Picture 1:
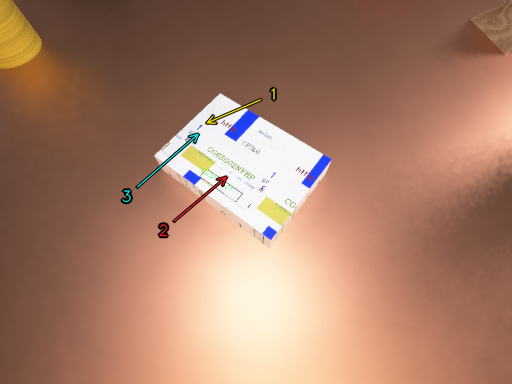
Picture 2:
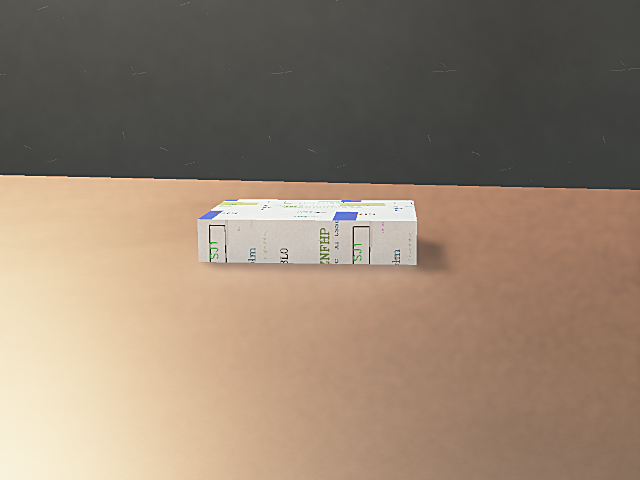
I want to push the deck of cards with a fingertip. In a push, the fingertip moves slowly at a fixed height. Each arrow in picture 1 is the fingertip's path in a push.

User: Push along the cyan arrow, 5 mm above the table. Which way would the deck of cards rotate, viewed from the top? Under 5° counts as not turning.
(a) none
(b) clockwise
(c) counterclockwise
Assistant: b
